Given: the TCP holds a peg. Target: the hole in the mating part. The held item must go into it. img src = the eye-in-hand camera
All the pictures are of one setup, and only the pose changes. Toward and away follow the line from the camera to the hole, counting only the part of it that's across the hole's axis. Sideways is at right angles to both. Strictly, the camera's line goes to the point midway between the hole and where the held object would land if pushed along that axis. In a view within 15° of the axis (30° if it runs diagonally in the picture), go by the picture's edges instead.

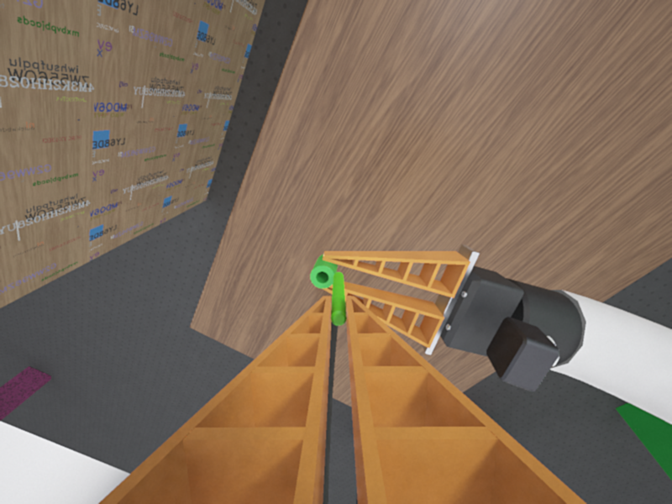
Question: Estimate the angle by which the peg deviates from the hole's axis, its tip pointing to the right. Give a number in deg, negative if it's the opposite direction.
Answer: -3
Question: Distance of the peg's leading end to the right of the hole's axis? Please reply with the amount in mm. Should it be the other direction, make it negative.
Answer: 12
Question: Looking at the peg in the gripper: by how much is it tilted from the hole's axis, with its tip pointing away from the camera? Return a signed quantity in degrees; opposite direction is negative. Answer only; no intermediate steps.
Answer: 7

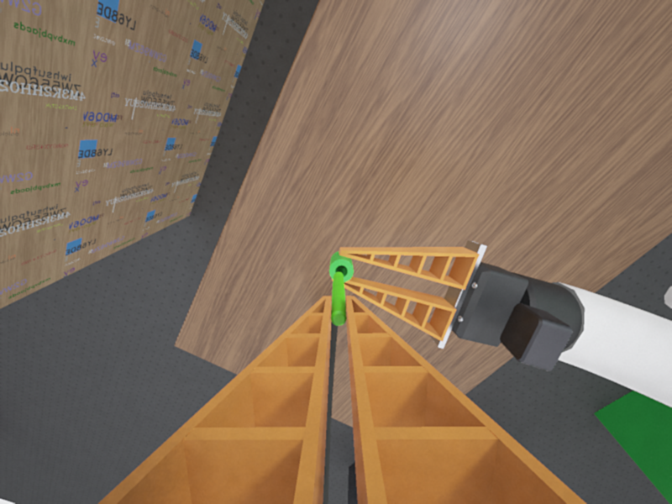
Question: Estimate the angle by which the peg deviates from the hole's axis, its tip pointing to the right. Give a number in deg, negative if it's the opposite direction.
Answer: 0
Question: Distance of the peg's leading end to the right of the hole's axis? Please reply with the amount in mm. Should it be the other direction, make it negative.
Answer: -3
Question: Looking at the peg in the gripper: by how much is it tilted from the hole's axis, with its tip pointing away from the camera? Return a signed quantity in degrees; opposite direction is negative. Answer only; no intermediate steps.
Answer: 2

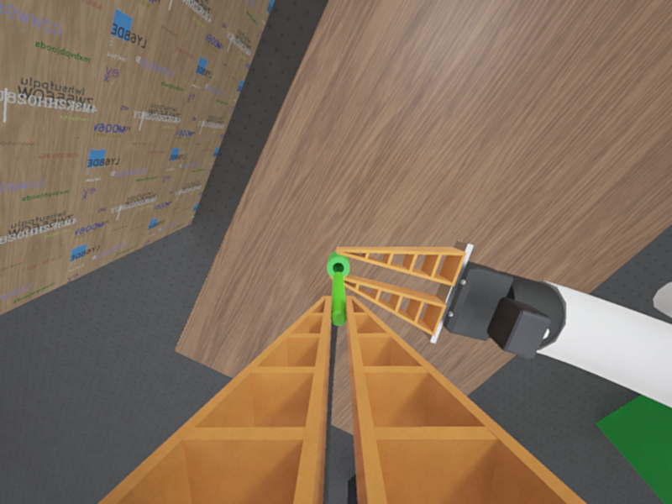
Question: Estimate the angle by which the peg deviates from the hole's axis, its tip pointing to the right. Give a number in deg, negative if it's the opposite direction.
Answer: 0
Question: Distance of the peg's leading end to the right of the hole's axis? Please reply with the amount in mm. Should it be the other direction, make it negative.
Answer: 0
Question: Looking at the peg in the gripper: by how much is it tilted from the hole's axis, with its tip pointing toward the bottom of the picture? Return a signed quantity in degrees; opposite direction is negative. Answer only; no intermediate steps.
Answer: 0

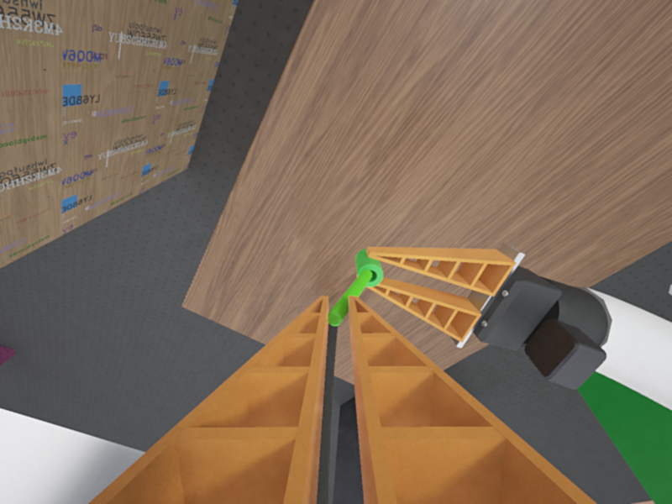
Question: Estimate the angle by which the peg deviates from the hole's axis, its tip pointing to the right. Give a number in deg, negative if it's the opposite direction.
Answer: 16
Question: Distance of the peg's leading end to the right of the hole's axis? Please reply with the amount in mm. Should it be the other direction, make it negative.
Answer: -2
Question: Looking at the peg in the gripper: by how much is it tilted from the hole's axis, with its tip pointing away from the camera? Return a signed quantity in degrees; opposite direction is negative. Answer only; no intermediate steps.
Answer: 13

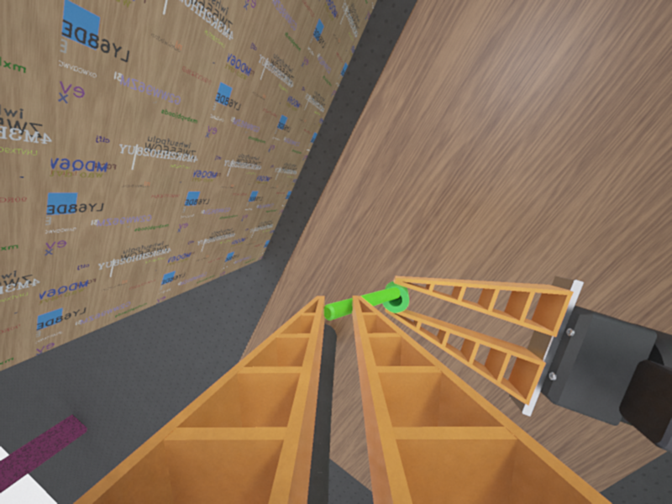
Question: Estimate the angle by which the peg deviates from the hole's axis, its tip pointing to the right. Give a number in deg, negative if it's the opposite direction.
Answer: 25
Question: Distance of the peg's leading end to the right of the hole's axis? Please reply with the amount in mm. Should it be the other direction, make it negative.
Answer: 1
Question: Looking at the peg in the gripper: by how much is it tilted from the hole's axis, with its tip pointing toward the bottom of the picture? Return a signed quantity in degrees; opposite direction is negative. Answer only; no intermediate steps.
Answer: 0

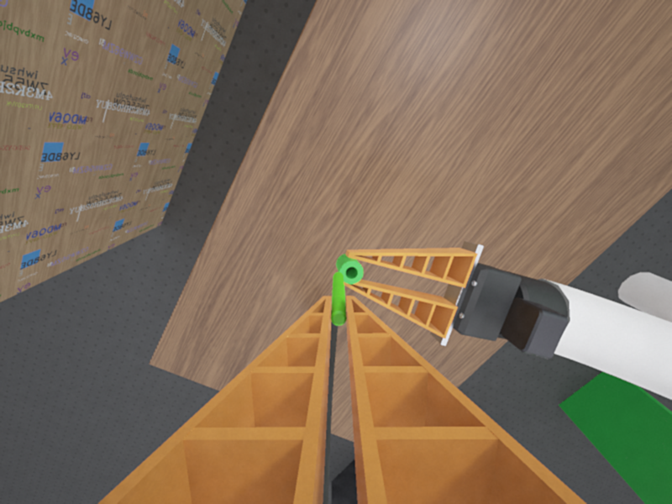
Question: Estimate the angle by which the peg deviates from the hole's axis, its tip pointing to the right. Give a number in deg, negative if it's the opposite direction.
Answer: 5
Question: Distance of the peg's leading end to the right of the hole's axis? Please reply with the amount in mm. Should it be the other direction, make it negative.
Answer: -11
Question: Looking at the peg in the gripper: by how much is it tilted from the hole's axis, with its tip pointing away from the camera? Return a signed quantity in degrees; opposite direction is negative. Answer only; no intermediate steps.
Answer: 3
